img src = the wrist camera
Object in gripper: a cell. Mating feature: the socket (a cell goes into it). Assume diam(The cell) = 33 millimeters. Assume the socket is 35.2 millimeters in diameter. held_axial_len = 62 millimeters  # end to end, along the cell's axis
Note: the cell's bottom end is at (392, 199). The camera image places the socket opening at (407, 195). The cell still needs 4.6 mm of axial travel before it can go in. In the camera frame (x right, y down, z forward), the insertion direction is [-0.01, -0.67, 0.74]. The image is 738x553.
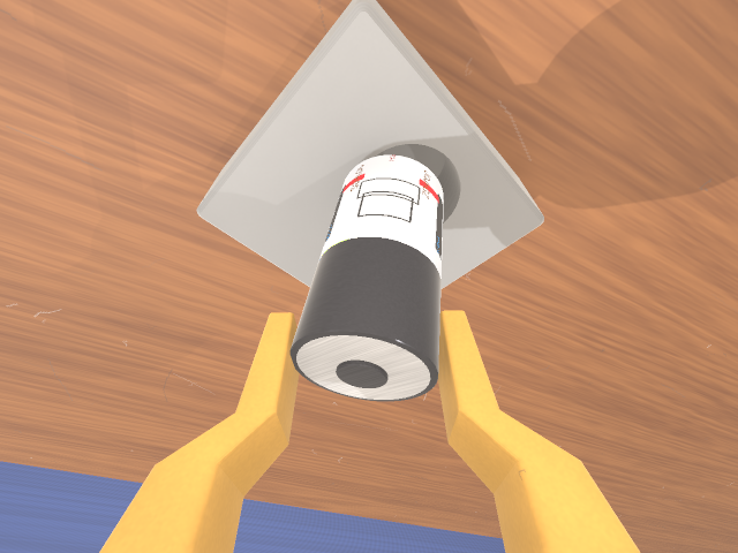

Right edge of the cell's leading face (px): (443, 197)
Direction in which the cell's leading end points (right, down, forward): [0.15, -0.76, 0.64]
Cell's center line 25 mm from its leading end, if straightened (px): (396, 246)
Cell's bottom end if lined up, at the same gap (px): (408, 202)
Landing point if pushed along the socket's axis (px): (391, 192)
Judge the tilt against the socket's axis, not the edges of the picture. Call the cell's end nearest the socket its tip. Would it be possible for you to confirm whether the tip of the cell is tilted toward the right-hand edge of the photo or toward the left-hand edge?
It is tilted toward the right-hand edge.
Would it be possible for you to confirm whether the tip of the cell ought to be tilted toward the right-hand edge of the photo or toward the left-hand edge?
It ought to be tilted toward the left-hand edge.
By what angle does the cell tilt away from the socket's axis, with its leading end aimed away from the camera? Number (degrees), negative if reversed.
-6
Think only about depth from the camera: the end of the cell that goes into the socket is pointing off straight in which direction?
Toward the camera
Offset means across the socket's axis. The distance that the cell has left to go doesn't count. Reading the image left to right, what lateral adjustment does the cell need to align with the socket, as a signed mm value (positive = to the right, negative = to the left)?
+5.3 mm
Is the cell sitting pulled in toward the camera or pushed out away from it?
Pulled in toward the camera, 1.9 mm.
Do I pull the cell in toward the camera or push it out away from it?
Push it out away from the camera, 1.9 mm.
